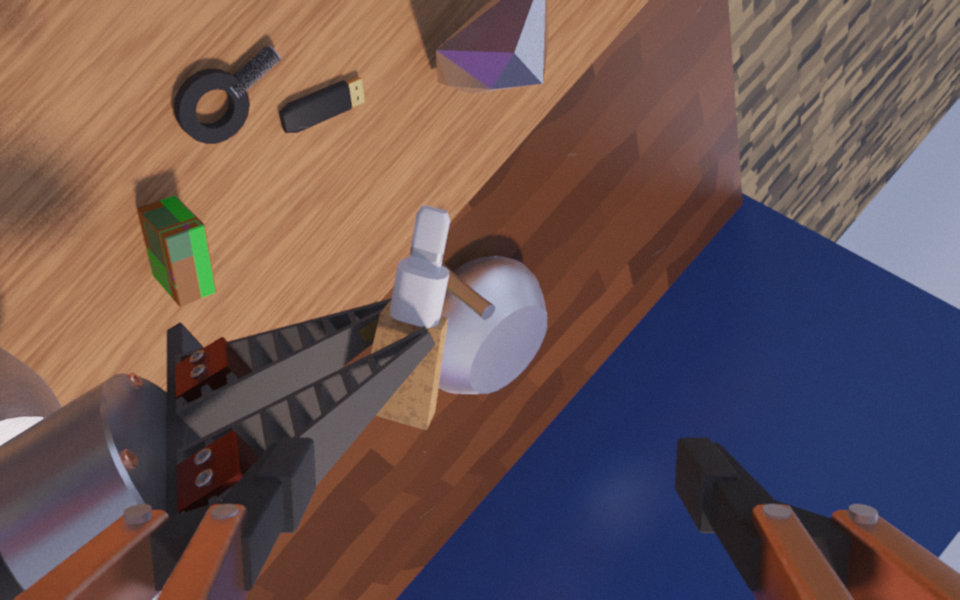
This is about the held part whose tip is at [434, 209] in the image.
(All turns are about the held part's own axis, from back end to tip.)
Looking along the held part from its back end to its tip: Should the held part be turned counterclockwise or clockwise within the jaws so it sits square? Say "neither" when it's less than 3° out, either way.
Clockwise
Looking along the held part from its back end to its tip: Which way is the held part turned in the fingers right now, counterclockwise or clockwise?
Counterclockwise
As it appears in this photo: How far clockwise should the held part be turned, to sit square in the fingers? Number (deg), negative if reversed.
-31.3
